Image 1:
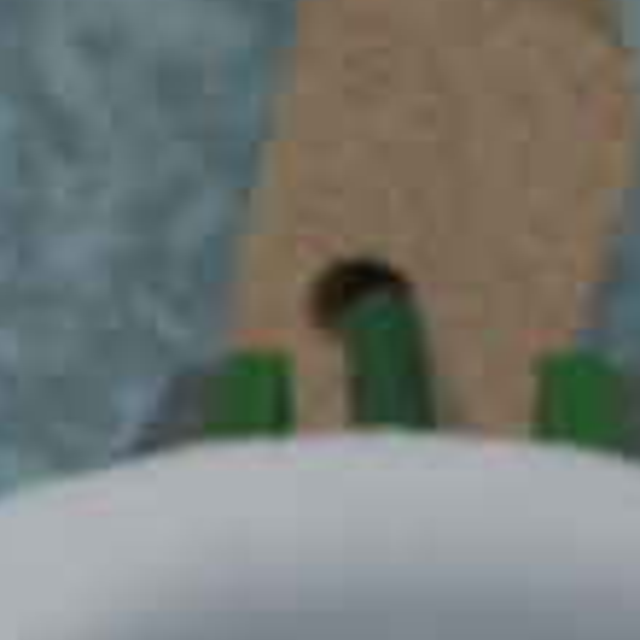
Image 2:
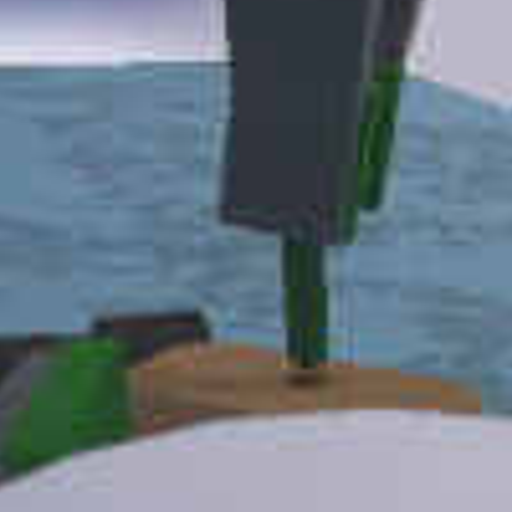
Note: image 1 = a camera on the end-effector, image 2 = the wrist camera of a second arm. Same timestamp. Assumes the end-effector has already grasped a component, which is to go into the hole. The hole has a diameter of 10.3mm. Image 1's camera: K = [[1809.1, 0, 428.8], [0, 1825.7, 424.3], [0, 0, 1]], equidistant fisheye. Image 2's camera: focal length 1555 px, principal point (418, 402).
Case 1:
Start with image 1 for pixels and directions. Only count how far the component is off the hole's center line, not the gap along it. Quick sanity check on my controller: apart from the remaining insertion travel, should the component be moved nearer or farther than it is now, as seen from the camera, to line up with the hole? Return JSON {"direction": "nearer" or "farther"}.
{"direction": "farther"}
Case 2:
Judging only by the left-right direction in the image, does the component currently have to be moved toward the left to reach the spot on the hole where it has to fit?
Yes
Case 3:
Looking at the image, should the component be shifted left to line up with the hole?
Yes
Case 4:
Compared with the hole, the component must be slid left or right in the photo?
Left
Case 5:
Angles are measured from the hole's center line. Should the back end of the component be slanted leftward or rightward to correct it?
It should be slanted leftward.
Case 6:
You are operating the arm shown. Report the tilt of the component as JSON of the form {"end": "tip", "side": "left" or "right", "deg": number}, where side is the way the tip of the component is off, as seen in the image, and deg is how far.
{"end": "tip", "side": "left", "deg": 5}
